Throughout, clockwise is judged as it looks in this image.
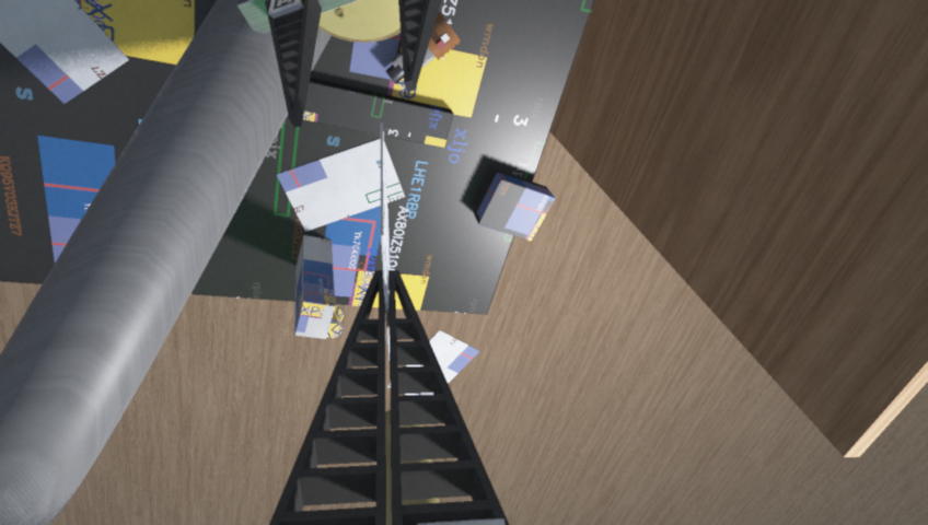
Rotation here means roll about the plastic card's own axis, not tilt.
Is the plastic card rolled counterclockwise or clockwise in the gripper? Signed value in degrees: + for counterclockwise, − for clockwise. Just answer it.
2.5
